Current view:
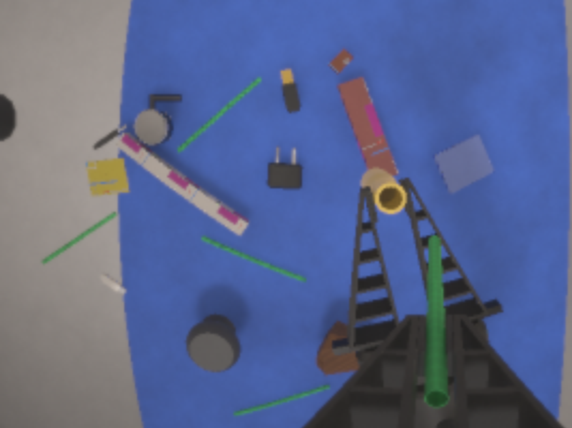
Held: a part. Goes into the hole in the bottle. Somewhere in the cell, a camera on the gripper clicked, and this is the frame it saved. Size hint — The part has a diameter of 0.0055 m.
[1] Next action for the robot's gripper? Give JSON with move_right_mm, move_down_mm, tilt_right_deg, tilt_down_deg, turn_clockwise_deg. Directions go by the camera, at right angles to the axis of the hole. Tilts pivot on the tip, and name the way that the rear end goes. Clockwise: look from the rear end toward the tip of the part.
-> {"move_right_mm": -17.1, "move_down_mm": -17.3, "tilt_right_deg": 12, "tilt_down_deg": -5, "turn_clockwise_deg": 0}

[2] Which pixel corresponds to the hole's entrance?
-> [390, 198]

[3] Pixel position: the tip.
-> [434, 240]

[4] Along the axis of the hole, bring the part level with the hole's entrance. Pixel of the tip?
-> [423, 229]

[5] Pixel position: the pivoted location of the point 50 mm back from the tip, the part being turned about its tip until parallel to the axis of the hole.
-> [461, 267]
